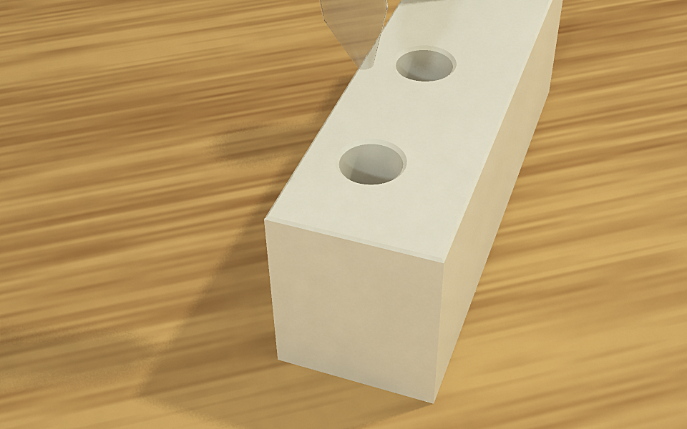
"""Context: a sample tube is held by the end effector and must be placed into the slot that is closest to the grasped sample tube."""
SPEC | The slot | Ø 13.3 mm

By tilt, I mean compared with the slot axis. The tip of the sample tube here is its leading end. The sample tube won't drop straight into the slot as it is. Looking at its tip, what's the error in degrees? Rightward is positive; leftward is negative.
+10°
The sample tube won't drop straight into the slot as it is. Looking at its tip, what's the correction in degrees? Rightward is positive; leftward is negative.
-10°
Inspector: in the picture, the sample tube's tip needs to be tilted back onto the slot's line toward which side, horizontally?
Left
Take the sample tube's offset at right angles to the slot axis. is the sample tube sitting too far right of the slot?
no
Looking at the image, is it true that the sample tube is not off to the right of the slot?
Yes
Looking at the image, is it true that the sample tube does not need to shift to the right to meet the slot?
No
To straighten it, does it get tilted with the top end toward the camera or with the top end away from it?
Top toward
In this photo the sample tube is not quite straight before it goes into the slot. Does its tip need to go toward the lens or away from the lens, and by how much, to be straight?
Away from the lens, 11°
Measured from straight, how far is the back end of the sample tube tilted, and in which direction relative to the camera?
11°, away from the camera
